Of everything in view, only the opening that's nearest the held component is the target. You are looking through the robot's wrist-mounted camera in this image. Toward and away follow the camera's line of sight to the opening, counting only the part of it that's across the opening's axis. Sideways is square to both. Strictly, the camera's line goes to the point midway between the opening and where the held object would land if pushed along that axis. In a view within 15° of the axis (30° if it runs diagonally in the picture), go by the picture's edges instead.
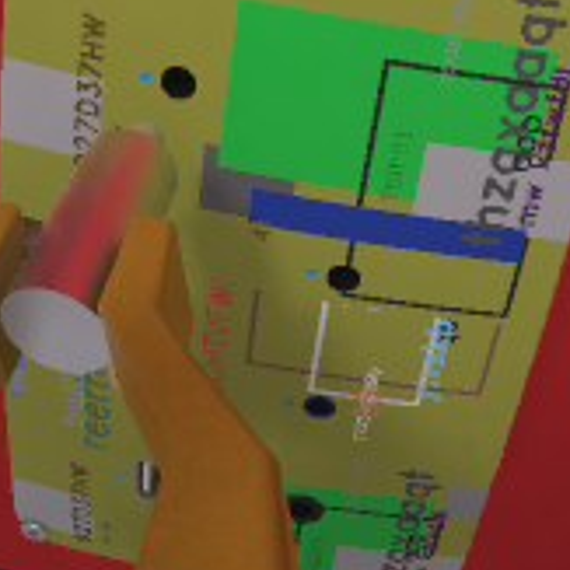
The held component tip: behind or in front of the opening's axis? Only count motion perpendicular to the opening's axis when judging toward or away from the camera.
behind

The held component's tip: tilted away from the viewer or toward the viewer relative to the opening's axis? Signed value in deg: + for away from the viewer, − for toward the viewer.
-7

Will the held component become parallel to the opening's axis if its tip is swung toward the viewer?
no

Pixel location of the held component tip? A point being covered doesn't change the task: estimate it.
(147, 136)

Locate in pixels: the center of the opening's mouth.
(178, 83)

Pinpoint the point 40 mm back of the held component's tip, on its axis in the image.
(68, 304)

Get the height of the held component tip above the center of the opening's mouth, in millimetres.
19 mm

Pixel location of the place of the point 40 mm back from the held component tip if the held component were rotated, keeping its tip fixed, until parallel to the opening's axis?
(71, 274)
